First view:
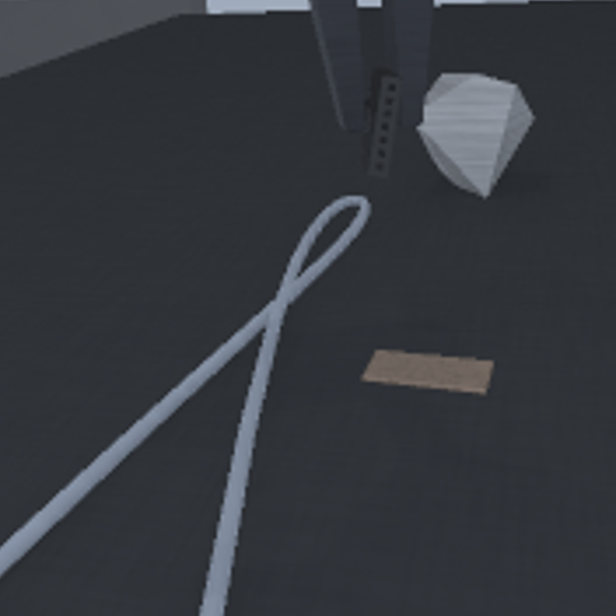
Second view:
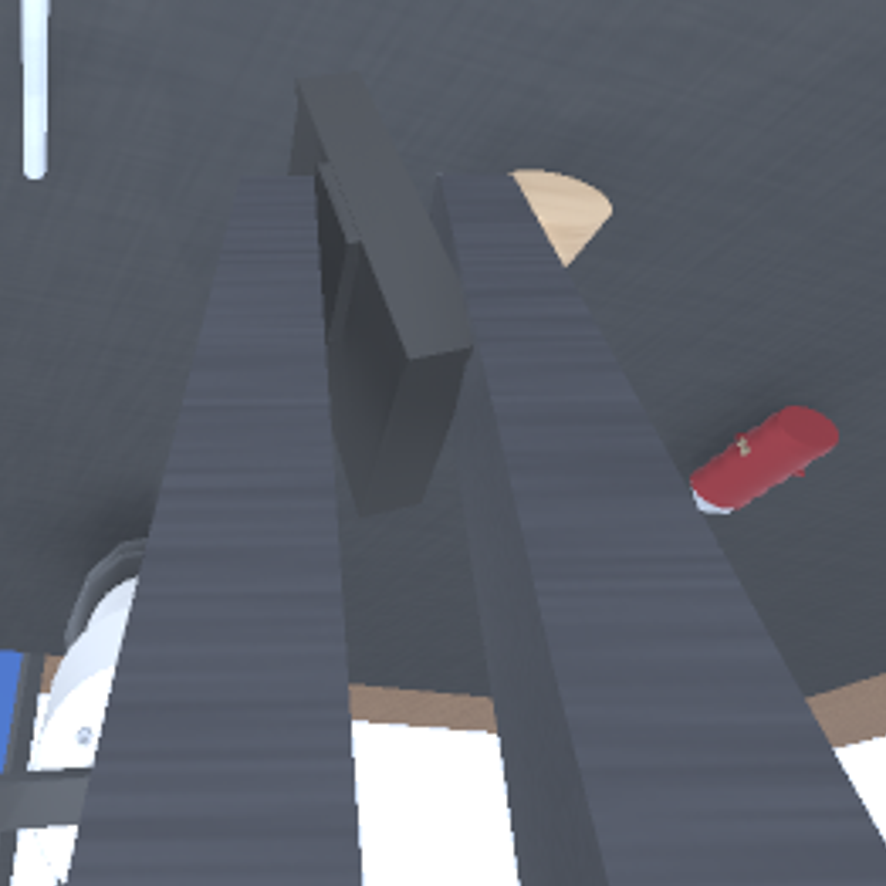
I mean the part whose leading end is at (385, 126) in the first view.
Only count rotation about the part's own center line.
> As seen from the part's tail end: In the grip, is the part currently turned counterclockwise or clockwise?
counterclockwise
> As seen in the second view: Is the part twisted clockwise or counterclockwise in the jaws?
counterclockwise
